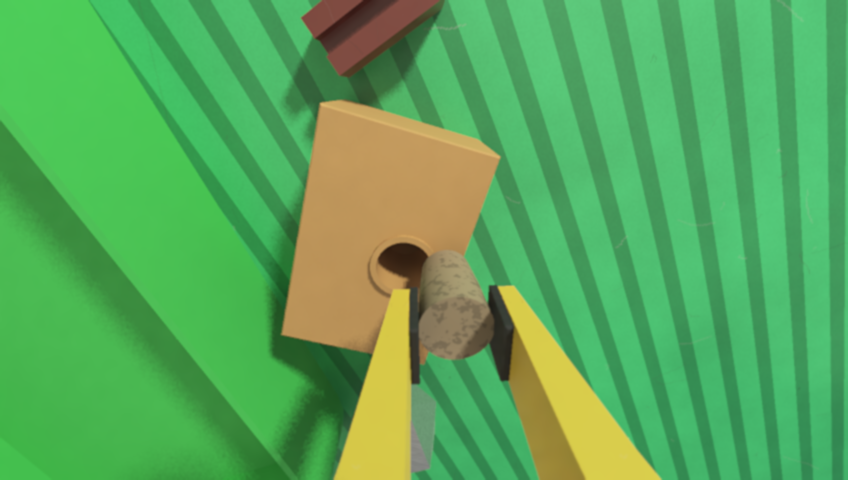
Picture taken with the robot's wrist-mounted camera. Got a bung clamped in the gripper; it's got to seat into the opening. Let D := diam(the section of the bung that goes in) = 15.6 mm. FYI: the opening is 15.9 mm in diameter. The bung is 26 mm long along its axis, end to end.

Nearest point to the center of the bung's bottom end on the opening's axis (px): (403, 270)
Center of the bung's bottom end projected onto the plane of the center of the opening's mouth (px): (445, 268)
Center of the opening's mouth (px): (403, 267)
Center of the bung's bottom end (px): (445, 271)
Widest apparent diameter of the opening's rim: 55 px
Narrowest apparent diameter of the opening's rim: 49 px
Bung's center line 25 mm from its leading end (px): (455, 325)
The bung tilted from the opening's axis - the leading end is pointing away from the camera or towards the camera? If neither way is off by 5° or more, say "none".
none
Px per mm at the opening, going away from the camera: 3.1
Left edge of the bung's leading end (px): (422, 272)
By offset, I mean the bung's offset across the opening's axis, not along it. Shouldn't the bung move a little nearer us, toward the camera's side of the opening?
Yes
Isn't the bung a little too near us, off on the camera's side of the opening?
No
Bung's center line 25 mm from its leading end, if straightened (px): (455, 325)
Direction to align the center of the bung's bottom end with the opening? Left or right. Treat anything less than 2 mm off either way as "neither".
Left
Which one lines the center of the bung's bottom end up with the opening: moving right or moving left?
Left
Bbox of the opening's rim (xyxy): [376, 242, 431, 291]
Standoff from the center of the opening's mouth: 0.0016 m
